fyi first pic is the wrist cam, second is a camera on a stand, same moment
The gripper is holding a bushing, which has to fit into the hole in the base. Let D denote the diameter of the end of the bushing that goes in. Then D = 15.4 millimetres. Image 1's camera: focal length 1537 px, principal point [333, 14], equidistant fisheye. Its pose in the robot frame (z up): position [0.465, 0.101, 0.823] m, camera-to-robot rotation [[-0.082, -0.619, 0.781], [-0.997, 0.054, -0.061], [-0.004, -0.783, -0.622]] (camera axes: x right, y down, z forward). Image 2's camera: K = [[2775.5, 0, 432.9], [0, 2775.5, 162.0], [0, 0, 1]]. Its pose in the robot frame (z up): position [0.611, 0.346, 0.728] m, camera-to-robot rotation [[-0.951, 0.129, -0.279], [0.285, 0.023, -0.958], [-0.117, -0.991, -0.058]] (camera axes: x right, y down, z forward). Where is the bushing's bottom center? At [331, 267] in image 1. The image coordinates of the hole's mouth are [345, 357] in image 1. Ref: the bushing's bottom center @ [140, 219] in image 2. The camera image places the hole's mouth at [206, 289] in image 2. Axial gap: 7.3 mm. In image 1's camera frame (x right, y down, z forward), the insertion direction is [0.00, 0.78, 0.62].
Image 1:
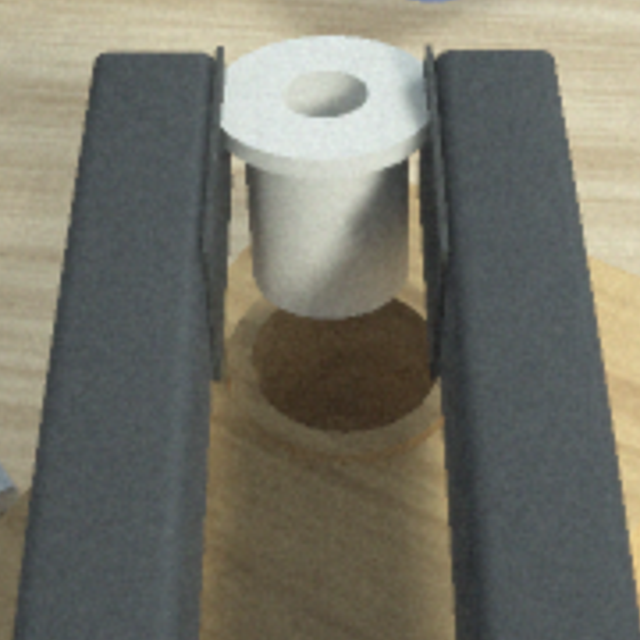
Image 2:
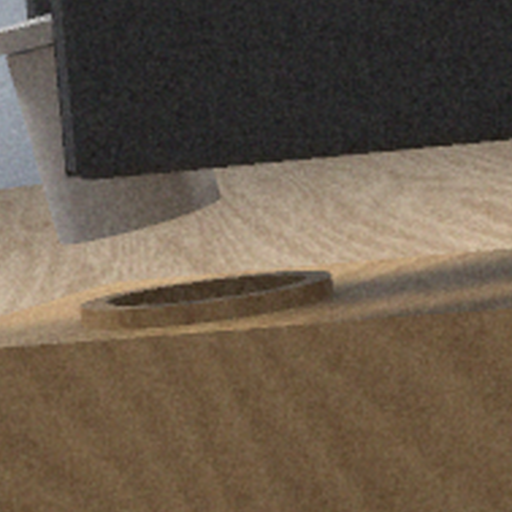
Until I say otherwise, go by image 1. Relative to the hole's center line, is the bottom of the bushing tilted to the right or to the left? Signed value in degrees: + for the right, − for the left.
+1
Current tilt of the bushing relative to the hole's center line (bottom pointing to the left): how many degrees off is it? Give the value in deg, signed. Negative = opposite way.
-1
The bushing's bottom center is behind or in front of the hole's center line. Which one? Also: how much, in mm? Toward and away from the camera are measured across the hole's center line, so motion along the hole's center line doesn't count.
behind, 5.4 mm
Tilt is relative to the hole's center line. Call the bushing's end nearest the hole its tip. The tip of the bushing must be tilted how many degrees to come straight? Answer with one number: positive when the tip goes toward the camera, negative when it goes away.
-9°
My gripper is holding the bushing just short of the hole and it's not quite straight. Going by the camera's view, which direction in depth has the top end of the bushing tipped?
Away from the camera
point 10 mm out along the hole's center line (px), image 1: [345, 290]
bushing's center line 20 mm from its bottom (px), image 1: [324, 95]
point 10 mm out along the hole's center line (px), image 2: [192, 183]
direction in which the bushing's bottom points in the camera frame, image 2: [0.26, 0.96, 0.11]
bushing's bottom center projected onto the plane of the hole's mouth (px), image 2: [150, 298]
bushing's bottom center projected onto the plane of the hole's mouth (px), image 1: [331, 315]
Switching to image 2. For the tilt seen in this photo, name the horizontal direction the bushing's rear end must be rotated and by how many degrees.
Right, 9°
